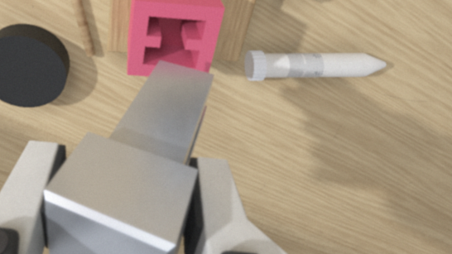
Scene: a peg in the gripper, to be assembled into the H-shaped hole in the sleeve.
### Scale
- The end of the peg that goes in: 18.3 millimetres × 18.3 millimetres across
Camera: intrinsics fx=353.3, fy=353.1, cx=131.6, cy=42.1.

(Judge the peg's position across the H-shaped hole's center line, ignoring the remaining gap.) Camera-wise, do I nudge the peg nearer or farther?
nearer
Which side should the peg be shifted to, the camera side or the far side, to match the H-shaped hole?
The camera side, 7.3 mm.
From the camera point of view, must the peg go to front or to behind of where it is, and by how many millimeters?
To front, 7.3 mm
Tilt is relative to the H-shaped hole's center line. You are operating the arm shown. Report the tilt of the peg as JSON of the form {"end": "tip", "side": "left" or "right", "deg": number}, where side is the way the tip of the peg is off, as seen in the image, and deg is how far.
{"end": "tip", "side": "right", "deg": 20}
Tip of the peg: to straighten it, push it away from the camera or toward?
Toward
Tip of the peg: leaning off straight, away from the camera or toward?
Away
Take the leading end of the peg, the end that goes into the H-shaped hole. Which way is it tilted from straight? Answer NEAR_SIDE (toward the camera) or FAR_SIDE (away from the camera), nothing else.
FAR_SIDE
